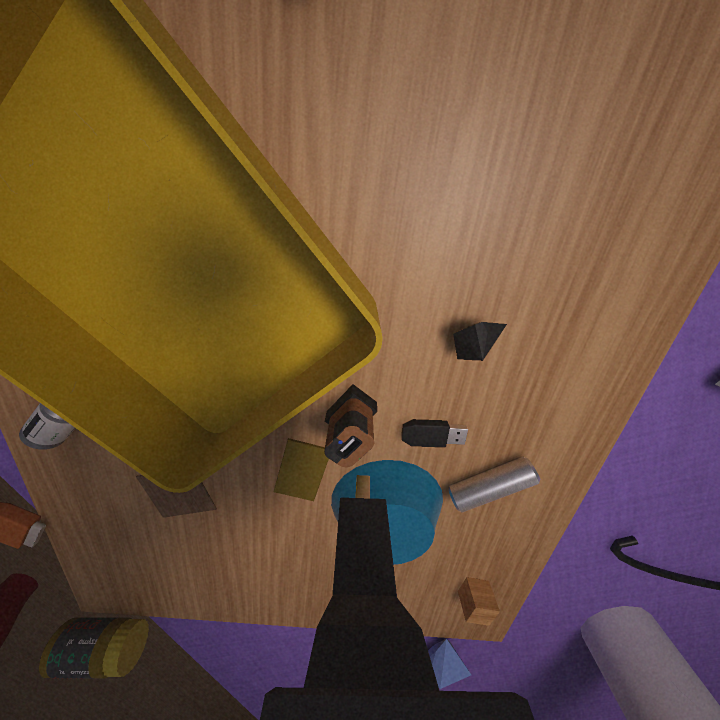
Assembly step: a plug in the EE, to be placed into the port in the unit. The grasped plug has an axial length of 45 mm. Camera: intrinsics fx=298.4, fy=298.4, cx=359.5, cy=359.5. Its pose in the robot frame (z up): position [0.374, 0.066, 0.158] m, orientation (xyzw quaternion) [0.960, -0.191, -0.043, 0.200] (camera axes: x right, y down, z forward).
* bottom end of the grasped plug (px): (362, 488)
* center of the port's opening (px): (348, 447)
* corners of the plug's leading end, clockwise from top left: (356, 474), (370, 475), (368, 501), (355, 500)
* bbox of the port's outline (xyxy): [336, 437, 360, 457]
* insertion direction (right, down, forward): [0.01, -0.40, 0.92]
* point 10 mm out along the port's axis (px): (347, 461)
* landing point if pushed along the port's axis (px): (362, 417)
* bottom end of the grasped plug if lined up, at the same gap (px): (344, 524)
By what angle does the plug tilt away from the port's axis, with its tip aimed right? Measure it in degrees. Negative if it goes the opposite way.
1
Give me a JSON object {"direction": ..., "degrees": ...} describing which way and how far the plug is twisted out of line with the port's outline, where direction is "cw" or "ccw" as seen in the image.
{"direction": "ccw", "degrees": 38}
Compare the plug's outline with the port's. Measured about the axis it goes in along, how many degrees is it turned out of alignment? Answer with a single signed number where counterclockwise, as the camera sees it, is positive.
+38 degrees
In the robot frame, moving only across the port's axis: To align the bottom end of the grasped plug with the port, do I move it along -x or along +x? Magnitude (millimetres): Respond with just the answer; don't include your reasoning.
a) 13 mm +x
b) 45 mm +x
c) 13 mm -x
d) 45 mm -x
c
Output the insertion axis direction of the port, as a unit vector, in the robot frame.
[0.00, 0.00, -1.00]
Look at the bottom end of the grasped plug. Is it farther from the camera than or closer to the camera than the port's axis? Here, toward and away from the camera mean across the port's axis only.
closer
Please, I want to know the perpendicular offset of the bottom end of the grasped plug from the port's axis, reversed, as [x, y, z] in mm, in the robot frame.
[-13.0, -14.0, 0.0]
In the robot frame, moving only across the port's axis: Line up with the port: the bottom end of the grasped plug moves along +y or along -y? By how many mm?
14 mm -y
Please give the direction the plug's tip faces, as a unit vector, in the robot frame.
[0.02, -0.01, -1.00]
